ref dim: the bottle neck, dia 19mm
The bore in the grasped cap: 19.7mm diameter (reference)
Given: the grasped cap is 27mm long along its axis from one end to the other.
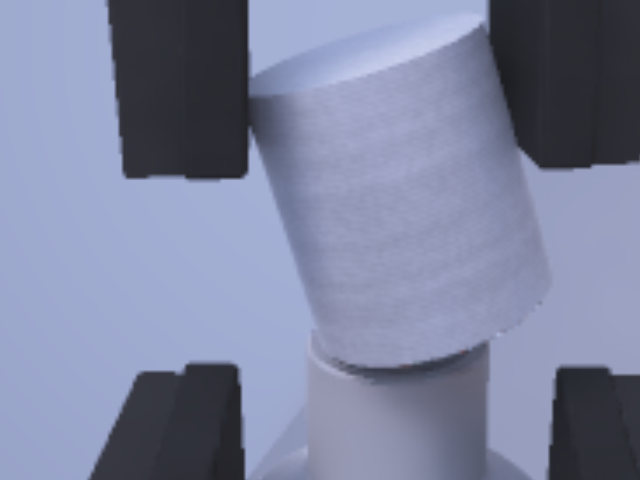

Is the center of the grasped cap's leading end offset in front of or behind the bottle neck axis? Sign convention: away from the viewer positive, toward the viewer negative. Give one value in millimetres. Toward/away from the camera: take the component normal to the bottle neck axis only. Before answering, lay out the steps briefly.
Leading end at x=436, y=302, bottle neck at x=398, y=339
Gap along the axis ≈ 5.3 mm
Pushed straight on, it lands at x=435, y=352
Its miss has a component of 13.2 px toward the viewer
Scale that way ≈ 4.34 px/mm
Offset = 13.2 / 4.34 = 3.0 mm
Answer: -3.0

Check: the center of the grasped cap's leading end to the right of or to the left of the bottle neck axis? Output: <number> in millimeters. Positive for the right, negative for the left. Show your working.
Leading end at x=436, y=302, bottle neck at x=398, y=339
Gap along the axis ≈ 5.3 mm
Pushed straight on, it lands at x=435, y=352
Its miss has a component of 37.3 px to the right
Scale that way ≈ 9.76 px/mm
Offset = 37.3 / 9.76 = 3.8 mm
Answer: 3.8

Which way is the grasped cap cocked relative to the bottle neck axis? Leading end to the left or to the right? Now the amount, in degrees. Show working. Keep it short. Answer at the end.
Leading end at x=436, y=302
20 mm back along its center line: x=380, y=115
If it were straight, that would be at x=439, y=106
The difference has a component of 59.5 px to the left
At about 10.29 px/mm, that's 59.5 / 10.29 = 5.8 mm
Its back end leans asin(5.8 / 20) = 17° that way, so its leading end points to the right
Answer: 17 degrees right
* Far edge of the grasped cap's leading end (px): x=434, y=256
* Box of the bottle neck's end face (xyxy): [306, 302, 489, 382]
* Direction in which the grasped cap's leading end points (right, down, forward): [0.28, 0.95, 0.16]
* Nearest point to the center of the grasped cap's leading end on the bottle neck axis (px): x=398, y=290
